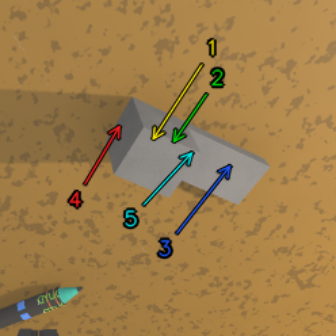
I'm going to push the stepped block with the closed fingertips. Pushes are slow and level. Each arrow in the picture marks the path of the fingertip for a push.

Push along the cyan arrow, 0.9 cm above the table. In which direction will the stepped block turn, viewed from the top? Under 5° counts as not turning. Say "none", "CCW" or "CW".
CCW
